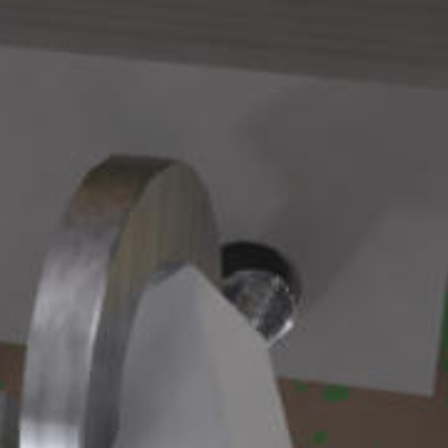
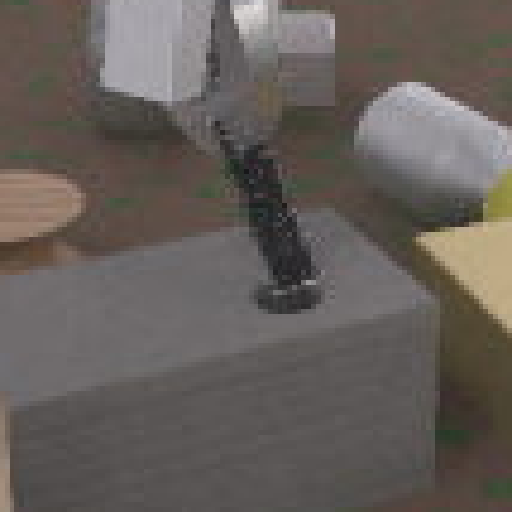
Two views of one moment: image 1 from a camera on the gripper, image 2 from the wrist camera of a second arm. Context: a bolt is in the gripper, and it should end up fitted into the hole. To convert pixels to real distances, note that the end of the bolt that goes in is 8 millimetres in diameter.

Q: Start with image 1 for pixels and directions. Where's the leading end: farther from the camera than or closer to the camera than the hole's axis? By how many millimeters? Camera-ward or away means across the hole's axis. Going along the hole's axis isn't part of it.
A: 1 mm farther

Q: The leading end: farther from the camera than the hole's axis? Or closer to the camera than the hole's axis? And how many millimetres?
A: 1 mm farther

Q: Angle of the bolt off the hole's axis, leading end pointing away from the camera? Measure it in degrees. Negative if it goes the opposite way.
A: 27

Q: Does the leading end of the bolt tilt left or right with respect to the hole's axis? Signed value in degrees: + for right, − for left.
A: 13

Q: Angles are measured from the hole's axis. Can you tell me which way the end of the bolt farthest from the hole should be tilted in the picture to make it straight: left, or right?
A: Right
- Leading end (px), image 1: (256, 309)
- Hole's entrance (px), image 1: (247, 283)
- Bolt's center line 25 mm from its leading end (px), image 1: (178, 352)
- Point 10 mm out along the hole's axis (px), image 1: (232, 348)
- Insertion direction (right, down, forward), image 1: [0.22, -0.61, 0.76]
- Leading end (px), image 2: (297, 286)
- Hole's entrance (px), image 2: (286, 296)
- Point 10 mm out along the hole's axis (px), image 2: (284, 231)
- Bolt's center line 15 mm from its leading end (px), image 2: (259, 185)
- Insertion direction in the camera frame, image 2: [0.02, 0.87, 0.50]
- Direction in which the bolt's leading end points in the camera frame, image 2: [0.36, 0.92, 0.12]
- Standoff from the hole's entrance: 2 mm
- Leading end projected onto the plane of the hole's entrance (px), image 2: (298, 298)
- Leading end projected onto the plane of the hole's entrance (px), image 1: (259, 297)

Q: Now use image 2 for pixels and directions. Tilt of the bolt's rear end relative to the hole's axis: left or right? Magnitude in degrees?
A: 20° left

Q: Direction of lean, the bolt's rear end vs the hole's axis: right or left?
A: Left
